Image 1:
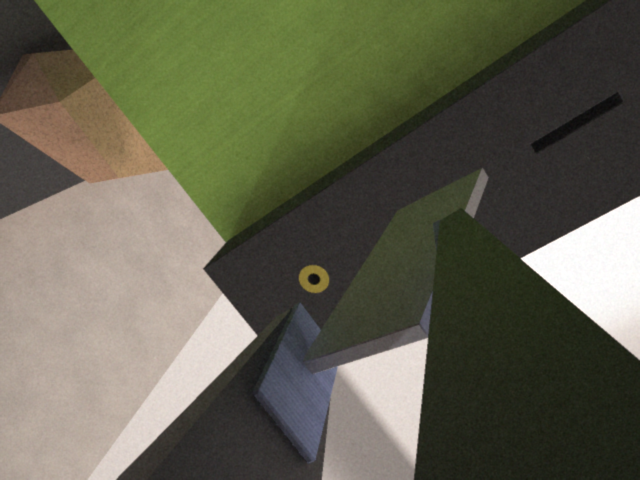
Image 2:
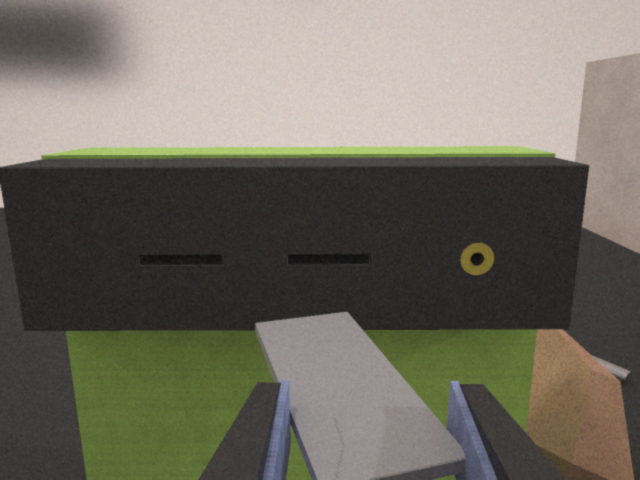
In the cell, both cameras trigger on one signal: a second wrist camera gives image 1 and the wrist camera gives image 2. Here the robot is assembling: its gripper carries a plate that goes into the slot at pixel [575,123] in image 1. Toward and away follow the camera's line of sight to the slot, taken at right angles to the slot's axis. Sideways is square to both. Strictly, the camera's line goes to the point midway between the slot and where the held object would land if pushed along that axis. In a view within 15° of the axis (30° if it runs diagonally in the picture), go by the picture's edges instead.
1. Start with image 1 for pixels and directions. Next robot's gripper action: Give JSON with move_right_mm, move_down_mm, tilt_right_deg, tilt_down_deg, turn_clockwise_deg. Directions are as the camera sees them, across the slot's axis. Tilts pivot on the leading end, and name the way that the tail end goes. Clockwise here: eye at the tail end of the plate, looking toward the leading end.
{"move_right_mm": 36.4, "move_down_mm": -14.4, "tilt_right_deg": 14, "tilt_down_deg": -9, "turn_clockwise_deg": 0}
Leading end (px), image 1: x=440, y=194
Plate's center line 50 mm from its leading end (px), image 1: x=379, y=312
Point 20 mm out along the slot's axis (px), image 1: x=600, y=136
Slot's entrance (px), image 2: x=180, y=260
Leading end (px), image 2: x=302, y=321
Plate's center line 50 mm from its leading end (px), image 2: x=373, y=438
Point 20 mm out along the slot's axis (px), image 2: x=159, y=281
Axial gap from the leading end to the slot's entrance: 2.49 cm
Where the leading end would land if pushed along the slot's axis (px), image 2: x=306, y=289
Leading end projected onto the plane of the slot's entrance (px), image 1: x=436, y=170
